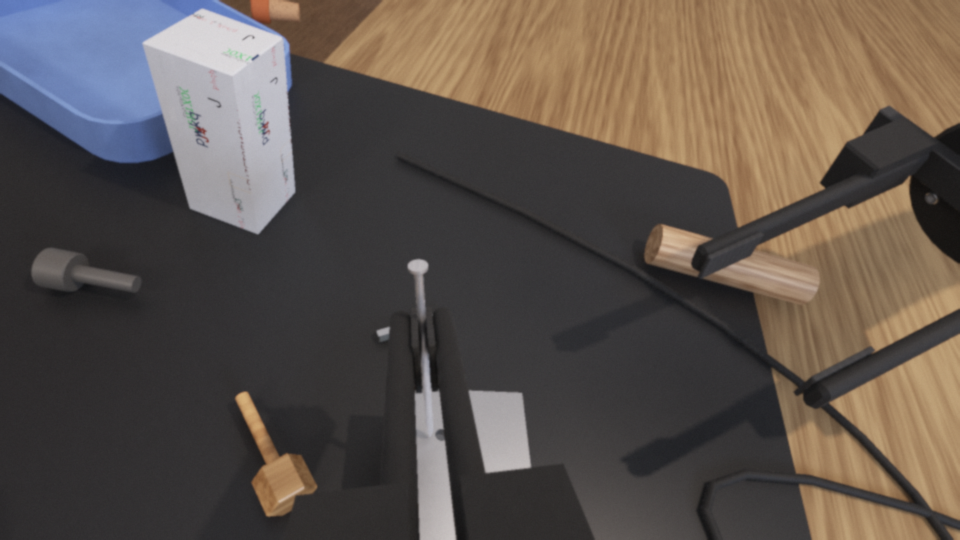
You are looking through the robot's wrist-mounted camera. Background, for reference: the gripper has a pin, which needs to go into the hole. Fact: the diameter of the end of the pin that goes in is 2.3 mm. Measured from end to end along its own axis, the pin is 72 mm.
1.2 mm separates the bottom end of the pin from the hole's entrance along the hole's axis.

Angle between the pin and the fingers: 73°
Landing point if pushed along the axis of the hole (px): (429, 438)
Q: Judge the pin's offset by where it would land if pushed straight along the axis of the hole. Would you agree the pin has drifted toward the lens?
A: Yes
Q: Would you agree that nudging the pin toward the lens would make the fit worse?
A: Yes
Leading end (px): (430, 436)
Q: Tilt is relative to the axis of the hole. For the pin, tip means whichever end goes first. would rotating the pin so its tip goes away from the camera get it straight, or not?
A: yes
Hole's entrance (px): (441, 434)
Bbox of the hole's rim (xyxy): [435, 428, 447, 440]
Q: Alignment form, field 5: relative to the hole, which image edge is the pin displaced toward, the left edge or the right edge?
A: Left edge
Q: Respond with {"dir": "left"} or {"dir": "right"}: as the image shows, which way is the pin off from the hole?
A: {"dir": "left"}
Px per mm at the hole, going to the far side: 2.8
